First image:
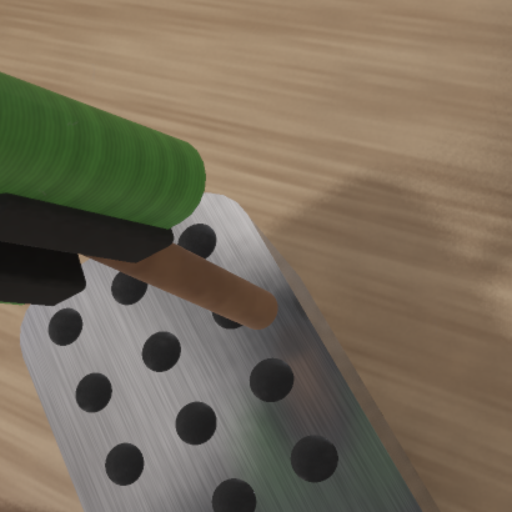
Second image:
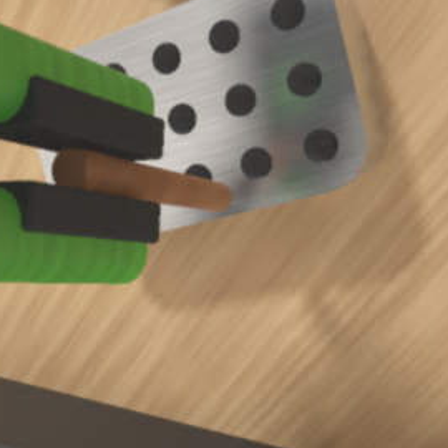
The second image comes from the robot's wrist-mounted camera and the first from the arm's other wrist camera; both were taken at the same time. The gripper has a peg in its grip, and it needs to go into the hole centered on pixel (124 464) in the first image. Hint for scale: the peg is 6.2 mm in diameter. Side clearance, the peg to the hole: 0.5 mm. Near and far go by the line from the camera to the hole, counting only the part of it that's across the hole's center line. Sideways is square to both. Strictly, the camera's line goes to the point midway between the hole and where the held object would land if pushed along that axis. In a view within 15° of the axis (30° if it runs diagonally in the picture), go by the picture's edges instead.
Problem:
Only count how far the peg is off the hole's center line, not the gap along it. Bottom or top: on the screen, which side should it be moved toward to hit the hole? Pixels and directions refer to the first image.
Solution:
bottom

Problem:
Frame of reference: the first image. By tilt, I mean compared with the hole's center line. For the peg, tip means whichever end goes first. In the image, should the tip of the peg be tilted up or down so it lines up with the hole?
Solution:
down

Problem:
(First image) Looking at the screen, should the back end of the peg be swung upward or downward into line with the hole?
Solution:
upward

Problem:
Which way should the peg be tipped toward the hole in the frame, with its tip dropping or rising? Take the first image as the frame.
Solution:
dropping

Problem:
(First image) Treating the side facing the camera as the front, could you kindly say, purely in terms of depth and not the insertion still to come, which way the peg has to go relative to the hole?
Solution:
Toward the back

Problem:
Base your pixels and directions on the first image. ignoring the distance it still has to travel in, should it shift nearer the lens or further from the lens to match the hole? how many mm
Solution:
further from the lens, 11 mm

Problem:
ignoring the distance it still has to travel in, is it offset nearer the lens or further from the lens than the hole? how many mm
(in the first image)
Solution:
nearer the lens, 11 mm

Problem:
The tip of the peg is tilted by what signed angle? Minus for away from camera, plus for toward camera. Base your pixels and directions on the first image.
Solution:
+7°

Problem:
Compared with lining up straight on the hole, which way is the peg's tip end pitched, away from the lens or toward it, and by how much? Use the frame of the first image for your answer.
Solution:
Toward the lens, 7°

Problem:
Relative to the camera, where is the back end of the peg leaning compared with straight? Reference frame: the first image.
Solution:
Away from the camera
